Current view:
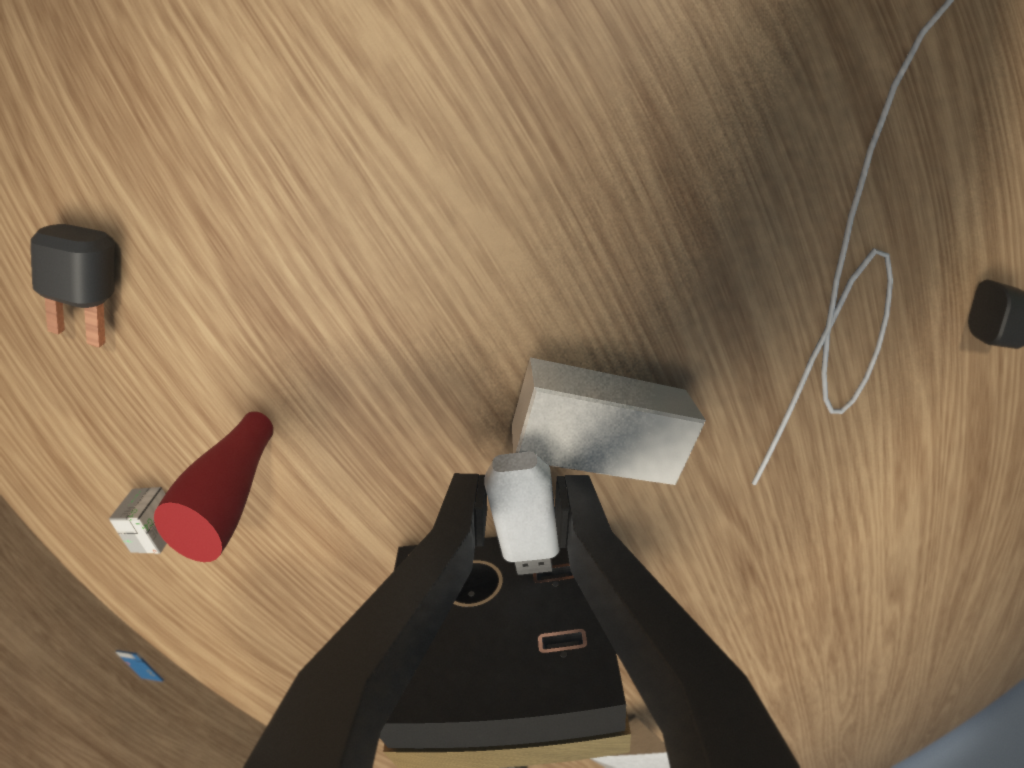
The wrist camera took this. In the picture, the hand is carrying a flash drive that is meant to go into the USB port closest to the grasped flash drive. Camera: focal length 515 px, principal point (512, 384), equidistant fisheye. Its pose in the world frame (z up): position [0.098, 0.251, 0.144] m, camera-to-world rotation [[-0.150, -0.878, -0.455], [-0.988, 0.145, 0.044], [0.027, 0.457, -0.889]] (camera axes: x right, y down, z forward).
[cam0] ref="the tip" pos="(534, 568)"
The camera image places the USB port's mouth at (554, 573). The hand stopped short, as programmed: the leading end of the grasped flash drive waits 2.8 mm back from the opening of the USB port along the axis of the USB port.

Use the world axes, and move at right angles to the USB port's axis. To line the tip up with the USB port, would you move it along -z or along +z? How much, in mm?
1 mm +z

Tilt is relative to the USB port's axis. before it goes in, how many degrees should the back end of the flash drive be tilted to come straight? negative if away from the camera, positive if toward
-8°

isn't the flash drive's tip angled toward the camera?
no

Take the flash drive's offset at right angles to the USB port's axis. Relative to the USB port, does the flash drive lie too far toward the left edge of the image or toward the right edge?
It lies too far toward the left edge.

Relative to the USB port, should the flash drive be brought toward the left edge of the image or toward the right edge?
It should be brought toward the right edge.

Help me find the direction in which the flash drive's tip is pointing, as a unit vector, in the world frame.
[-0.99, 0.01, -0.14]

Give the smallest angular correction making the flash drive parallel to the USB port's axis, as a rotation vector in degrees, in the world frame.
[0, 8, 1]

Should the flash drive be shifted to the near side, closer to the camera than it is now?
Yes

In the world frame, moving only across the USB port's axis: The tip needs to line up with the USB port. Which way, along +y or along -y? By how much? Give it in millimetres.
6 mm -y
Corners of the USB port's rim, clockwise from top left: (536, 570), (571, 565), (572, 575), (537, 580)
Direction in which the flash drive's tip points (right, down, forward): [0.13, 0.80, 0.58]
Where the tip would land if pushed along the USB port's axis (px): (535, 573)
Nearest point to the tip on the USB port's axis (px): (553, 567)
